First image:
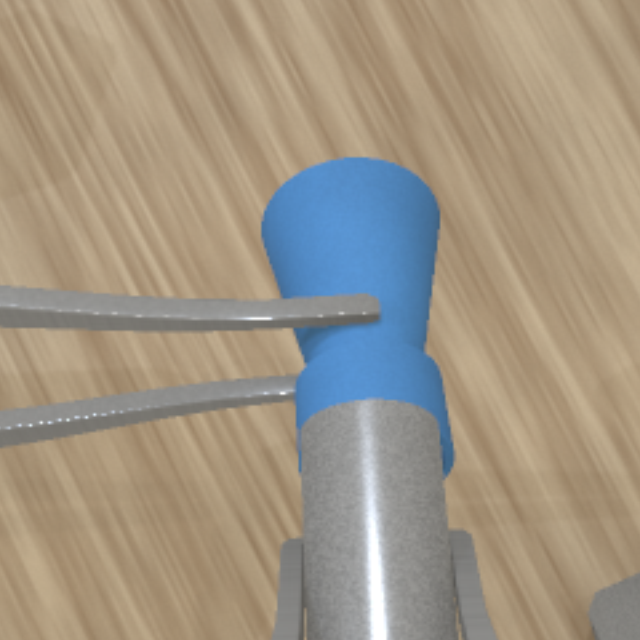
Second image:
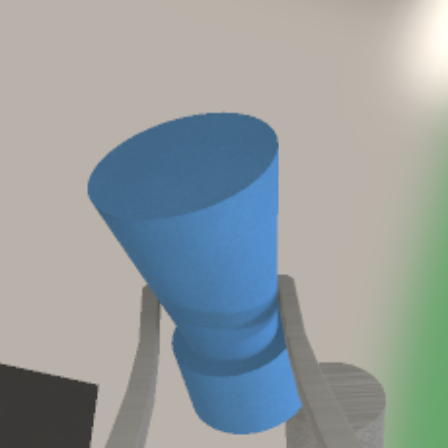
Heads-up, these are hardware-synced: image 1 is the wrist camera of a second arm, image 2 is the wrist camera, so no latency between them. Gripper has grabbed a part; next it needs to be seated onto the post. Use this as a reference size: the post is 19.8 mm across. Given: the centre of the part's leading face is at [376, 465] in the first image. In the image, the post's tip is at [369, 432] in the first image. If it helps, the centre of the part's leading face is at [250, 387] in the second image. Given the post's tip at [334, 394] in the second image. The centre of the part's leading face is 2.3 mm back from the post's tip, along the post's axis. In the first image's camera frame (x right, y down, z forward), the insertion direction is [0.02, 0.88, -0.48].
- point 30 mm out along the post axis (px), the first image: [358, 259]
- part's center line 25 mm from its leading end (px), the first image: [363, 346]
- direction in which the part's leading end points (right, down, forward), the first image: [0.04, 0.78, -0.62]
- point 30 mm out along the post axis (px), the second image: [334, 271]
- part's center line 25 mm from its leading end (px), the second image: [221, 293]
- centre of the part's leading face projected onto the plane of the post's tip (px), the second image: [251, 396]
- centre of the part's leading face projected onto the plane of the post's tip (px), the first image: [377, 479]
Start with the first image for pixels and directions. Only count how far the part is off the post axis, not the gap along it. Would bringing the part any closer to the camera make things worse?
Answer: No
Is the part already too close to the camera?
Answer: No
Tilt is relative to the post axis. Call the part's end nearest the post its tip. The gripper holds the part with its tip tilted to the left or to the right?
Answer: The tip is tilted to the right.
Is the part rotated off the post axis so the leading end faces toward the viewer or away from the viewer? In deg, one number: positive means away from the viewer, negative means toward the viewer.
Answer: -10
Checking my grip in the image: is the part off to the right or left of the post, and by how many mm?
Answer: Right, 1 mm
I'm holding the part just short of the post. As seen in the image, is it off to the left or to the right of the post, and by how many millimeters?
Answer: To the right, 1 mm
